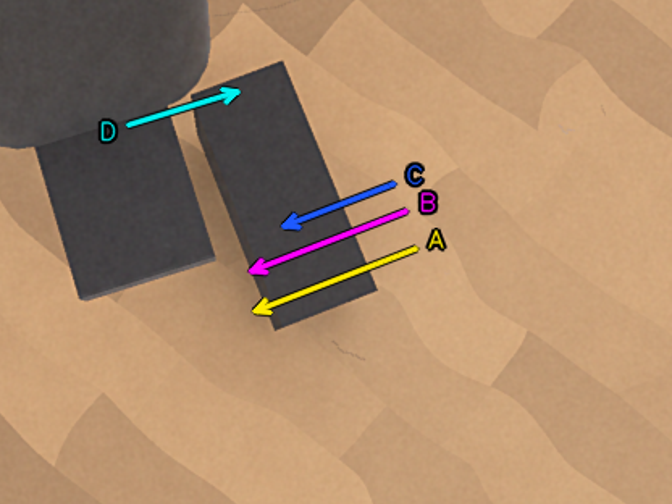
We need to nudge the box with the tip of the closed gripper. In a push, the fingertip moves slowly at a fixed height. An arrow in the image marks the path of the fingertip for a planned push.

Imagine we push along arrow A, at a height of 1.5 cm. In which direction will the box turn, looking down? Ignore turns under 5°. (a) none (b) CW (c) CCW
b

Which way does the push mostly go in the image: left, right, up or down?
left

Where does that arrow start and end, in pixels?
From [415, 248] to [255, 311]
